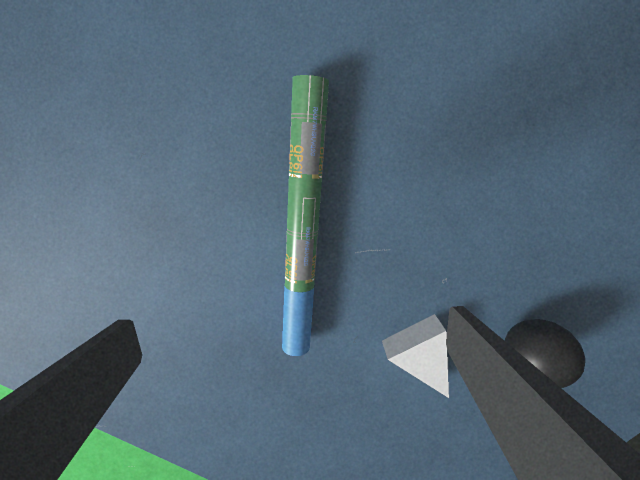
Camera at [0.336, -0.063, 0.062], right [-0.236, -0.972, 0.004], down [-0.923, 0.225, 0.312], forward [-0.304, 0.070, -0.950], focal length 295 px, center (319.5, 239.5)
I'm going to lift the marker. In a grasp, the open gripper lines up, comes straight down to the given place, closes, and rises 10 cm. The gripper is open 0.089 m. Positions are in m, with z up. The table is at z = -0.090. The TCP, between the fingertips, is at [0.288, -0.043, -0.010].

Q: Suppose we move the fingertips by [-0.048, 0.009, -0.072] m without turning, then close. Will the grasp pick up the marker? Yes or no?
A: Yes

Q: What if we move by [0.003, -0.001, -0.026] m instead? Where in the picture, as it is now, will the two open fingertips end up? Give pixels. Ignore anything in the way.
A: [177, 286] and [419, 276]

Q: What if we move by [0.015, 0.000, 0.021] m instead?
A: [45, 340] and [483, 323]
